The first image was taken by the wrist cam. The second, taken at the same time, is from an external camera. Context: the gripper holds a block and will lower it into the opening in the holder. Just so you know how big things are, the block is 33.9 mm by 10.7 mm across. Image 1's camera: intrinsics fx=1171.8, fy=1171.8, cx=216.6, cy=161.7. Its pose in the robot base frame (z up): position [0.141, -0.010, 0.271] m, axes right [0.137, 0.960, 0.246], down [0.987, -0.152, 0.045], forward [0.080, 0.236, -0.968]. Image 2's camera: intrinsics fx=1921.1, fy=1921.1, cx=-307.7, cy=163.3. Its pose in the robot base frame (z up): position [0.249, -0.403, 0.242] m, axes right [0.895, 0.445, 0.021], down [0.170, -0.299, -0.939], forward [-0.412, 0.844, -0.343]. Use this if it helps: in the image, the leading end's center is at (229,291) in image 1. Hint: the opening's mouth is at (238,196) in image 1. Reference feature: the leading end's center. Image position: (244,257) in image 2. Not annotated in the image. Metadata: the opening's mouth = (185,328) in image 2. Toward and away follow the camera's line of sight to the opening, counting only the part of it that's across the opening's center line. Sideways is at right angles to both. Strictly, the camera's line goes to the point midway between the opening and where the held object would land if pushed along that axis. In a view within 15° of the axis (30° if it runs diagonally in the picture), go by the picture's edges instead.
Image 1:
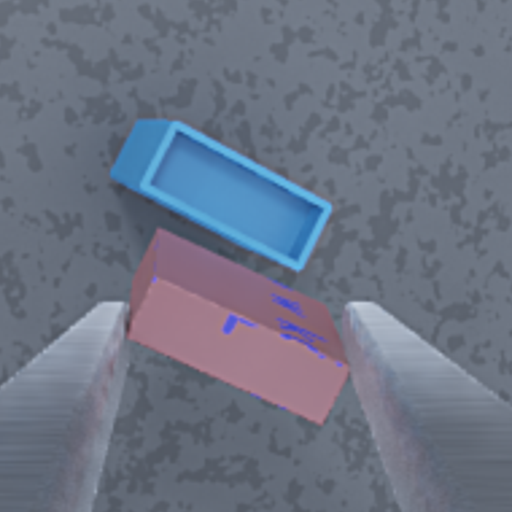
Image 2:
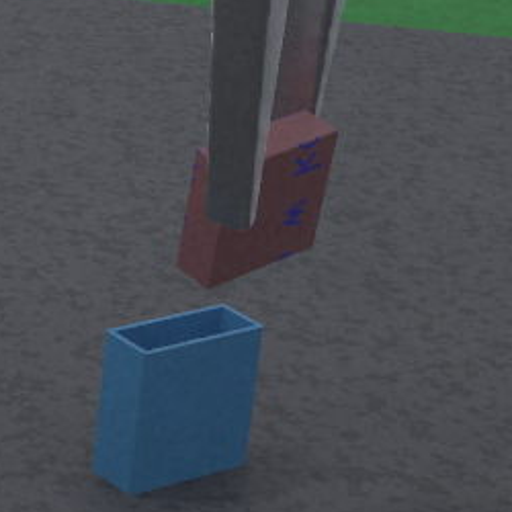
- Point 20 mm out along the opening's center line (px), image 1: (266,204)
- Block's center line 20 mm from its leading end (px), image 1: (235,325)
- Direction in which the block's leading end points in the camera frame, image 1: [-0.04, -0.17, 0.99]
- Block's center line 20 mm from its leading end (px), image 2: (258,188)
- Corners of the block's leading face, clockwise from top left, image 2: (175,267), (280,225), (312,247), (207,290)
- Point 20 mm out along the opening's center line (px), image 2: (194,255)
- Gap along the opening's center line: 26.3 mm
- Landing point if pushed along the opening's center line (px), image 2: (231,356)
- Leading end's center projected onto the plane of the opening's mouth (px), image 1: (196,272)
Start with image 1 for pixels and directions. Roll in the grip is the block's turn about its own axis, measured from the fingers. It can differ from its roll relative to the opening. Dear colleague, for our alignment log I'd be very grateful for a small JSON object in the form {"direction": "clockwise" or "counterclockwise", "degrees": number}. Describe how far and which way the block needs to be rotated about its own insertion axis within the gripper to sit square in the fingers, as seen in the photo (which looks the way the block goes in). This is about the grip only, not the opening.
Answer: {"direction": "counterclockwise", "degrees": 25.9}
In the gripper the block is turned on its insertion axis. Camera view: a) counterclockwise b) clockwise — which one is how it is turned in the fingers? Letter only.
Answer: b
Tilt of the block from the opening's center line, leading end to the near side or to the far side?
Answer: Far side
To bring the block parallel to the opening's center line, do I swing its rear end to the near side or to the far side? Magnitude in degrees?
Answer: 8.3 degrees to the far side
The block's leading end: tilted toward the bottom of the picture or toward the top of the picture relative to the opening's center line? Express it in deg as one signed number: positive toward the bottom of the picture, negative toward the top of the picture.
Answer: -11.3
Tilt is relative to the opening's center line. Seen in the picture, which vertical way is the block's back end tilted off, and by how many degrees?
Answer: Down, 11.3°
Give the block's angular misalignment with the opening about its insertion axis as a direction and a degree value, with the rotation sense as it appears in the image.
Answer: anticlockwise 3.2 deg
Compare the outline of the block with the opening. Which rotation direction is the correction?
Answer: Clockwise
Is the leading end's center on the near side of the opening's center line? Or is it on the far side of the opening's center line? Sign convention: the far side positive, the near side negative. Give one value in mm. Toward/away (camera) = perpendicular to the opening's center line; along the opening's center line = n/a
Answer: -1.9
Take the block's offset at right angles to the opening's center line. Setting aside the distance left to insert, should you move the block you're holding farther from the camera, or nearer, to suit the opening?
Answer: Farther
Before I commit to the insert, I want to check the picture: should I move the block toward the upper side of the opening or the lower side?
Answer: Move it toward the upper side in the picture.
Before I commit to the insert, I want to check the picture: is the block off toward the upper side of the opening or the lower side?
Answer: It's off toward the lower side in the picture.
